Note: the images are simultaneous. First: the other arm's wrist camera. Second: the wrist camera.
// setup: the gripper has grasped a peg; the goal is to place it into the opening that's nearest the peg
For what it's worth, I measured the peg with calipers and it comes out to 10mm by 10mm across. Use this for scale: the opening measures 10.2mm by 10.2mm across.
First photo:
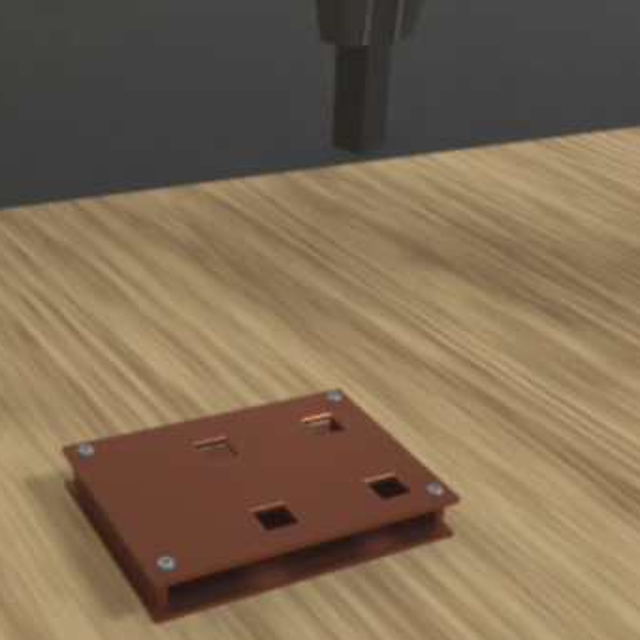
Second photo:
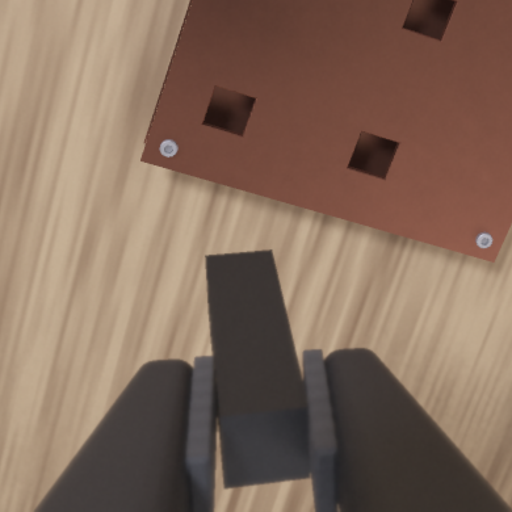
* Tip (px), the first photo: (358, 145)
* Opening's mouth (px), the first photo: (324, 424)
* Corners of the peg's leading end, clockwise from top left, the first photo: (332, 145), (355, 137), (384, 145), (361, 155)
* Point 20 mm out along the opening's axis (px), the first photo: (330, 368)
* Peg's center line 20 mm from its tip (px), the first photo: (362, 66)
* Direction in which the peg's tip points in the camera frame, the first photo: [-0.03, 0.77, 0.64]
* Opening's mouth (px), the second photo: (229, 111)
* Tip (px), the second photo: (239, 281)
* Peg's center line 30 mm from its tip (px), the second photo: (259, 408)
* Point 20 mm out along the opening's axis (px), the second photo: (231, 140)
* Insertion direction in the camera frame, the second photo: [-0.12, -0.32, 0.94]
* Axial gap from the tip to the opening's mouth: 87.0 mm
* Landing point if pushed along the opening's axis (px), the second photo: (228, 103)
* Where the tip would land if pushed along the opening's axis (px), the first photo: (330, 427)
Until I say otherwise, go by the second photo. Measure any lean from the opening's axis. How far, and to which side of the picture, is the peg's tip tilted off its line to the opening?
3° to the left
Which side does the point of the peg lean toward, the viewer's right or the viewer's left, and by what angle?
The viewer's left, 3°
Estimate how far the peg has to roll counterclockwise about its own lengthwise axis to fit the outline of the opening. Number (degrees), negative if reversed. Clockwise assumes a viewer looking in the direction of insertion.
-21
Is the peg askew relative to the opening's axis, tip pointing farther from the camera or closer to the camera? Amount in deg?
Closer, 1°
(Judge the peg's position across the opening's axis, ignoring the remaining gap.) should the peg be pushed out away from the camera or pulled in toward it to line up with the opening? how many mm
pushed out away from the camera, 2.2 mm
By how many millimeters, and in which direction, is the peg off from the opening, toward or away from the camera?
2.2 mm toward the camera
